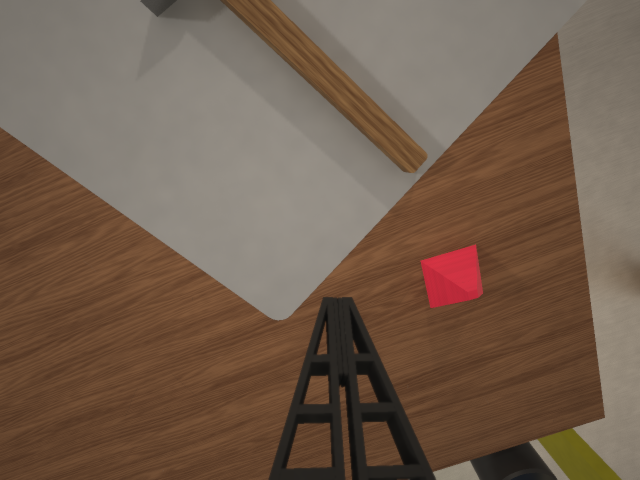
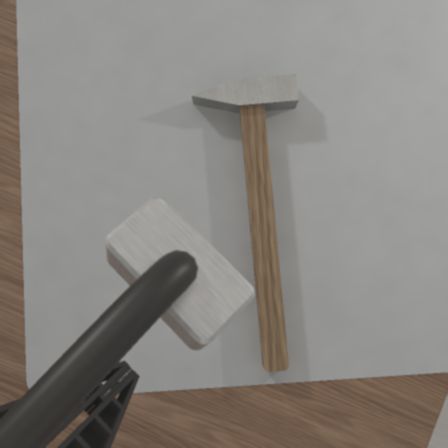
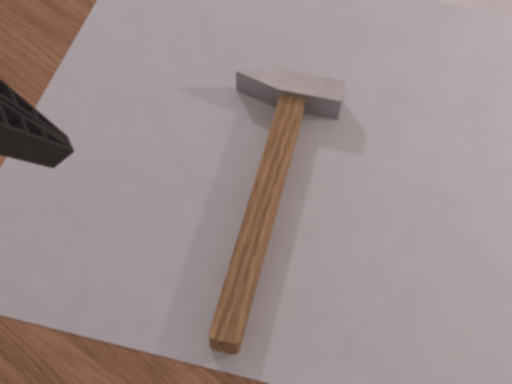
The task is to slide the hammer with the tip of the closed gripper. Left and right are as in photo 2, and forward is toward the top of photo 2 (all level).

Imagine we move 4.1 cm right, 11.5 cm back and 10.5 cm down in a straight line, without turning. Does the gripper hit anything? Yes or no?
No
